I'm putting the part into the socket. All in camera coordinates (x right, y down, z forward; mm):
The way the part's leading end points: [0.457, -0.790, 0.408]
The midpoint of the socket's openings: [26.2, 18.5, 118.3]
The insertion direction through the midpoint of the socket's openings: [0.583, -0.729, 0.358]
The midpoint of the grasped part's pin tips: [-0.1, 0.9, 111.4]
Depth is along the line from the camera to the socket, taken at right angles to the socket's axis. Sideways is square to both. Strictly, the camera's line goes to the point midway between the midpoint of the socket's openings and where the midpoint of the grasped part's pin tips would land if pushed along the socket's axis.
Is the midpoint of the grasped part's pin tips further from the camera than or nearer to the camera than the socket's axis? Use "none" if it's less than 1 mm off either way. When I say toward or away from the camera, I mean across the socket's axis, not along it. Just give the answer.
nearer
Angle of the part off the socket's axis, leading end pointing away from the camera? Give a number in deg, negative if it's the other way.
2
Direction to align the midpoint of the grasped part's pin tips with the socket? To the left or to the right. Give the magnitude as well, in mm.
right, 30 mm
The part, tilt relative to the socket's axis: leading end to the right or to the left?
left
